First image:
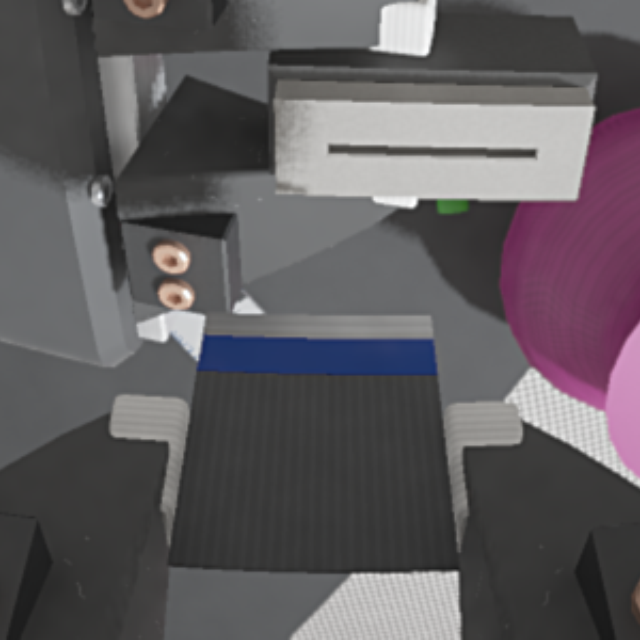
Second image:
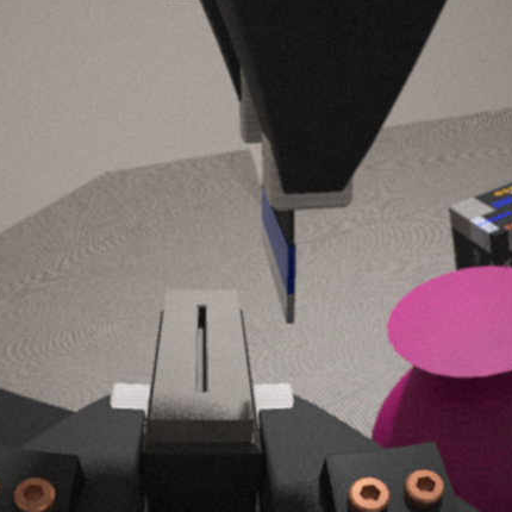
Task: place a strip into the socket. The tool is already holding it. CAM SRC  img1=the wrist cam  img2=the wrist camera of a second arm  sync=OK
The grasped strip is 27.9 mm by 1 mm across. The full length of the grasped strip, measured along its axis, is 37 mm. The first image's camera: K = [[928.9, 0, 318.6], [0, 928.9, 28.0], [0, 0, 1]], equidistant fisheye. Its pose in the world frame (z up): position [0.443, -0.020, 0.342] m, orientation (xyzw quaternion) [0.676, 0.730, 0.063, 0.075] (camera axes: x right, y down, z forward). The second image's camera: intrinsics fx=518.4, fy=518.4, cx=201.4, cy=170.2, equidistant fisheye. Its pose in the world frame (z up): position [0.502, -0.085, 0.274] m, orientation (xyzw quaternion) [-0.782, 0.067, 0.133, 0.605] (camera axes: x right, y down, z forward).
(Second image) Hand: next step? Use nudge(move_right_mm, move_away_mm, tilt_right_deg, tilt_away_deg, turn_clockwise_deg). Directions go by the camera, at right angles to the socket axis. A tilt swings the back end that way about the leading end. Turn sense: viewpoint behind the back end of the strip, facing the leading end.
nudge(-11.6, 13.6, 3, -2, 0)
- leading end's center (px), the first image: [318, 318]
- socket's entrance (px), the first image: [432, 152]
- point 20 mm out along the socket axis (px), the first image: [441, 250]
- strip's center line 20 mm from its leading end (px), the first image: [315, 442]
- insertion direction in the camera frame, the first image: [0.04, -0.47, 0.88]
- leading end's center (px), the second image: [275, 275]
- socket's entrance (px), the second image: [201, 343]
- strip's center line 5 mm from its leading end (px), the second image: [275, 243]
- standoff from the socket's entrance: 21.3 mm
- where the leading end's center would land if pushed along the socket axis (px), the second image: [267, 390]
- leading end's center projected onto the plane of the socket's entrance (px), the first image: [325, 210]

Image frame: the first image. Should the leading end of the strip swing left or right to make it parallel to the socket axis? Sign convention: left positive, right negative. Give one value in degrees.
-2.0

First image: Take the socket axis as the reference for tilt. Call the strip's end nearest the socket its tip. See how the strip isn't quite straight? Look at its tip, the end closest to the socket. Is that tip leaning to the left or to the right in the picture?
Left
